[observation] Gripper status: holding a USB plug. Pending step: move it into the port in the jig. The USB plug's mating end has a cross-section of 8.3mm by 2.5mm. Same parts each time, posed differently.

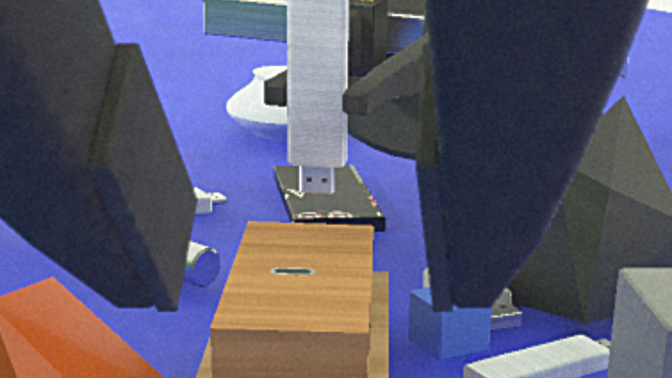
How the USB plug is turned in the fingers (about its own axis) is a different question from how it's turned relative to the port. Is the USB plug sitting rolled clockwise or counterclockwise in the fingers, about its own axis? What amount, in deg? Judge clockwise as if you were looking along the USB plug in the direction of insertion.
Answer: 12.3° counterclockwise

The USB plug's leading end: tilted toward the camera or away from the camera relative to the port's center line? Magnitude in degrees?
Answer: 0.1° away

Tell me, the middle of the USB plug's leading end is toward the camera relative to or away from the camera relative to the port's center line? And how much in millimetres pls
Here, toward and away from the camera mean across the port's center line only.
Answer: 2.6 mm away

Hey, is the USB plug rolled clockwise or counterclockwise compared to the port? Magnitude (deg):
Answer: 1.8° clockwise

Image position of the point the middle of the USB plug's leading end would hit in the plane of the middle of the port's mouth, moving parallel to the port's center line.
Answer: [317, 267]

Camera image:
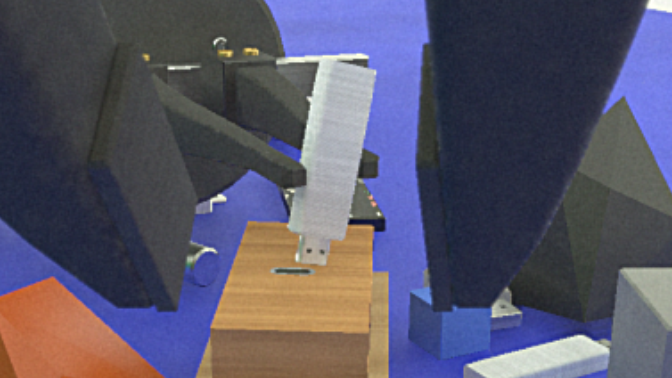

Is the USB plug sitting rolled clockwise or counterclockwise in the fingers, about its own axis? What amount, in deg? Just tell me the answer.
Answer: 0.6° counterclockwise

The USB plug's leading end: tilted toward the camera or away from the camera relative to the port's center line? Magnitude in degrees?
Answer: 10.7° toward

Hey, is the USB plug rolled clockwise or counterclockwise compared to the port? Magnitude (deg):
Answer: 31.1° counterclockwise

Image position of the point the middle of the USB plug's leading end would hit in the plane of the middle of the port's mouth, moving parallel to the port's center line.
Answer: [310, 271]
